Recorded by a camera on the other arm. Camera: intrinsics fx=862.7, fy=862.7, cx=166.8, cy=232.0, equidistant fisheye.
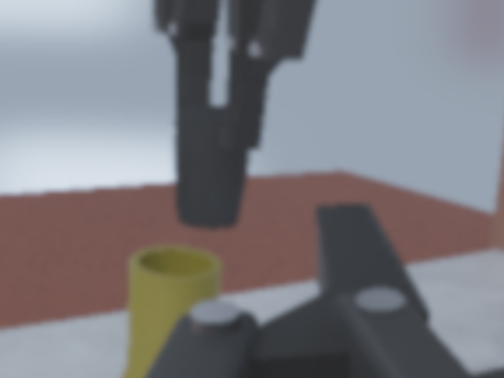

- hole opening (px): (176, 262)
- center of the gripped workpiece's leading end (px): (207, 220)
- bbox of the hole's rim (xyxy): [138, 249, 213, 276]
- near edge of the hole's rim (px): (174, 275)
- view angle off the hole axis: 69°
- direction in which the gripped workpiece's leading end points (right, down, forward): [-0.05, 0.94, 0.32]
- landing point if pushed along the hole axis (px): (204, 257)
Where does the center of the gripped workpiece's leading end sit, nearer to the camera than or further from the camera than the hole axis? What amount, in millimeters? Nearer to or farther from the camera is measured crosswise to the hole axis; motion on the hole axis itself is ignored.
Hard to tell from this view: probably between 4 mm further and 19 mm further. I'd look again from closer, or from another side.
